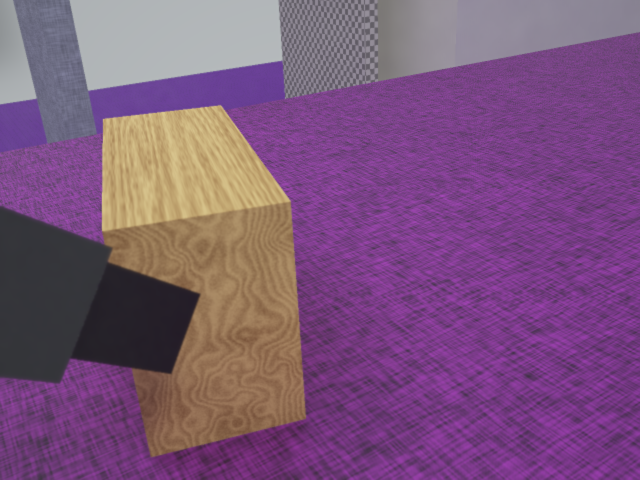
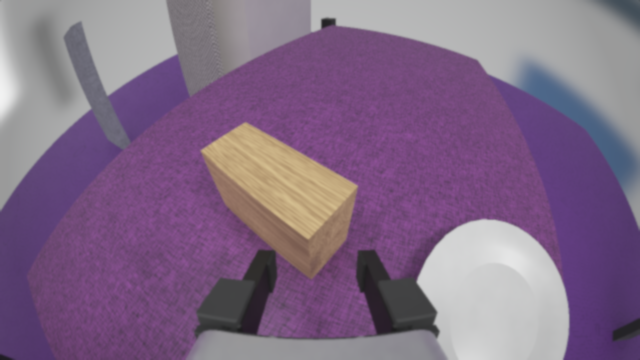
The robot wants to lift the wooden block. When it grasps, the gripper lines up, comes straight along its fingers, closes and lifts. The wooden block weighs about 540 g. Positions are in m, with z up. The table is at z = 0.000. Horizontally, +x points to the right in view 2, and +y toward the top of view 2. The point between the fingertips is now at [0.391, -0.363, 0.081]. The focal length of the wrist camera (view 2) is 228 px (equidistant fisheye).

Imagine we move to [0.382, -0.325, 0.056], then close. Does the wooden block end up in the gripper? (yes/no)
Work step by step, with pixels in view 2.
Open fingertips: [275, 234] and [339, 234]
Their height above the table: 0.056 m
Way in: a finger hits the wooden block at [273, 225].
Answer: no
